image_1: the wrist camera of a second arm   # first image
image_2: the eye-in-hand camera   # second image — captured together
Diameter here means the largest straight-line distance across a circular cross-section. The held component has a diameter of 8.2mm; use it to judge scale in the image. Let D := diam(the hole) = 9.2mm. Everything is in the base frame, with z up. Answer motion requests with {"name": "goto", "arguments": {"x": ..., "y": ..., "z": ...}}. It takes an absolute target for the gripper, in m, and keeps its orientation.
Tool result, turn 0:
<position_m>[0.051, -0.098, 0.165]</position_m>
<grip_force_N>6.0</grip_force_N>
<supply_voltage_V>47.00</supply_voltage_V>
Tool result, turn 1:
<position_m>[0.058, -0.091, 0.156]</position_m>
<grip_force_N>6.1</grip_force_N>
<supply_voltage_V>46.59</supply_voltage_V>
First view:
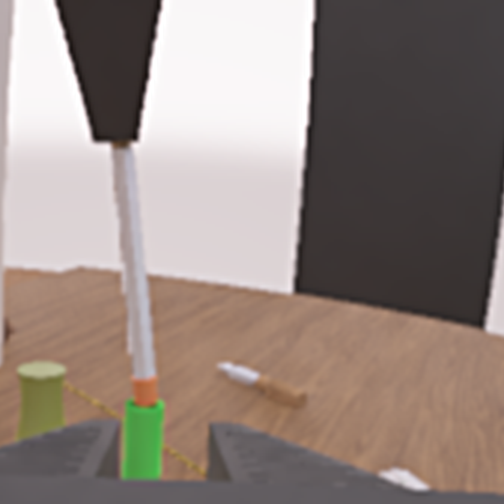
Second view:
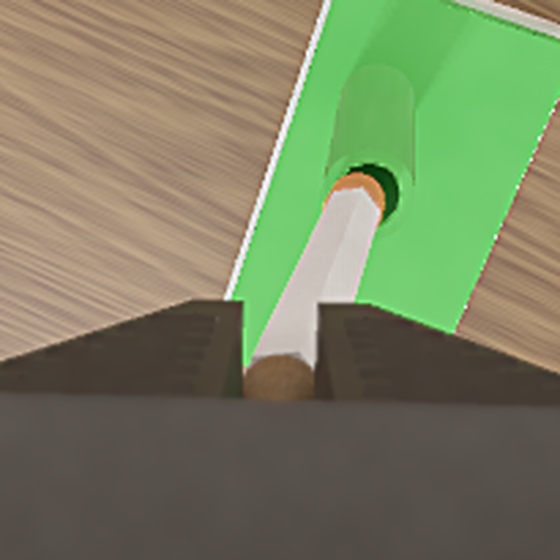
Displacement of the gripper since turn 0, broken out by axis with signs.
[0.007, 0.007, -0.009]
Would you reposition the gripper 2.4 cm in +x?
{"name": "goto", "arguments": {"x": 0.082, "y": -0.091, "z": 0.156}}
